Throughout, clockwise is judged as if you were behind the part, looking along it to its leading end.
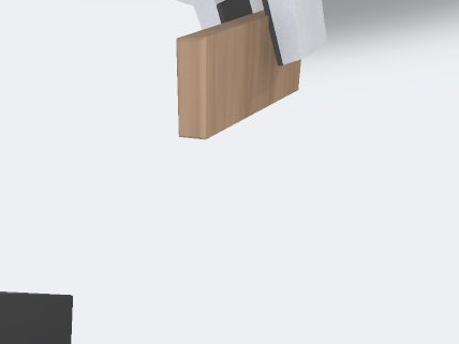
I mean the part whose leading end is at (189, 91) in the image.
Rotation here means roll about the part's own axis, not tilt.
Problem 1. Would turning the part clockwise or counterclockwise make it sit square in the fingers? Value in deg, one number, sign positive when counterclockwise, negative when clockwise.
-17
